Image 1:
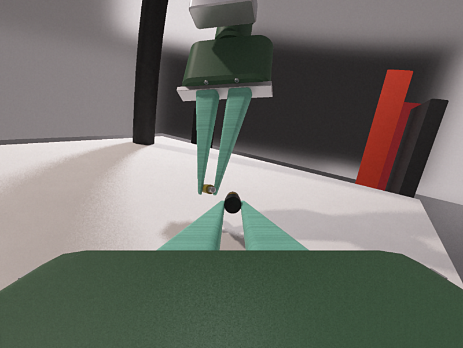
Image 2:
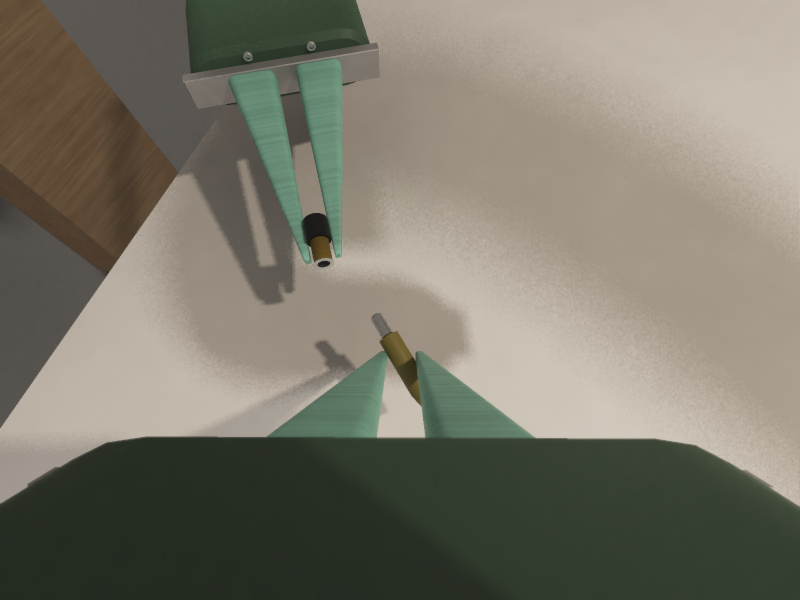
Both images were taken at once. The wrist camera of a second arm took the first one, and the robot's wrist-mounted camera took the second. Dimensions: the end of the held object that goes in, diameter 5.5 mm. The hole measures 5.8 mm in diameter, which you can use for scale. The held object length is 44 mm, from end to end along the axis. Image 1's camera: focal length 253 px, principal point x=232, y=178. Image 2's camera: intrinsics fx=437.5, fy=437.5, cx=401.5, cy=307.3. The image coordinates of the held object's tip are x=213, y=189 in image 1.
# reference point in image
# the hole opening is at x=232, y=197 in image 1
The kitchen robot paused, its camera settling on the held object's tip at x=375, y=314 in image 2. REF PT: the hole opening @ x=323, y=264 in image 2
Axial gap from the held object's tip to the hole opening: 29.8 mm
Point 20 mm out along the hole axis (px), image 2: x=331, y=303
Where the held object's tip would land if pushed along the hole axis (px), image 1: x=210, y=196
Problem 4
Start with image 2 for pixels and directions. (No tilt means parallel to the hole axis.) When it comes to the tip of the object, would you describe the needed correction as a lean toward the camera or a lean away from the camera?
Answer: Away
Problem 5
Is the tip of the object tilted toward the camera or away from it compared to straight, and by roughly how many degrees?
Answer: Toward the camera, 7°
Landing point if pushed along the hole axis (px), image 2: x=360, y=255
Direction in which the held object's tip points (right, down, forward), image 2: [-0.51, -0.83, 0.22]
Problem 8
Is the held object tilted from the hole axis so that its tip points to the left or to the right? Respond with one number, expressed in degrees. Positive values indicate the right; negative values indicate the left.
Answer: -17
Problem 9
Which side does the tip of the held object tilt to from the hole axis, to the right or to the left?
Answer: Left
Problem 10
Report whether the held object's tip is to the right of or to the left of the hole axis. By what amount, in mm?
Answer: Right, 16.9 mm
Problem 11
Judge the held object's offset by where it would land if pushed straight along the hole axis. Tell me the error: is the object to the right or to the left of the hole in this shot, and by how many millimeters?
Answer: To the right, 16.9 millimeters
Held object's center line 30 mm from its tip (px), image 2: x=412, y=376
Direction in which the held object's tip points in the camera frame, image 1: [0.29, 0.00, -0.96]
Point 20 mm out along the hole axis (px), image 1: x=232, y=193
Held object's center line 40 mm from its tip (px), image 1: x=204, y=188
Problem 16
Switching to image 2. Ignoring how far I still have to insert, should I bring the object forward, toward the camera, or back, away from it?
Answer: I should bring it back.
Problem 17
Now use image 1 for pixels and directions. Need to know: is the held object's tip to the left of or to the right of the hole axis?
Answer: Left
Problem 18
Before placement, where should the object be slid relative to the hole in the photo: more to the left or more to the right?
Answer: It should be slid more to the right.
